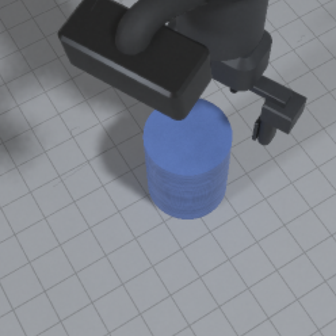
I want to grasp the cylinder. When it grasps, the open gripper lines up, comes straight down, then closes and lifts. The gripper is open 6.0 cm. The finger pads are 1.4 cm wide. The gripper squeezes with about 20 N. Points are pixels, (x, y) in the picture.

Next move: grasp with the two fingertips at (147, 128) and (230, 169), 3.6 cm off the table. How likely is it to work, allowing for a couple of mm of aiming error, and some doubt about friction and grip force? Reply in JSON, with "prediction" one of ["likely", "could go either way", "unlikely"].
{"prediction": "could go either way"}
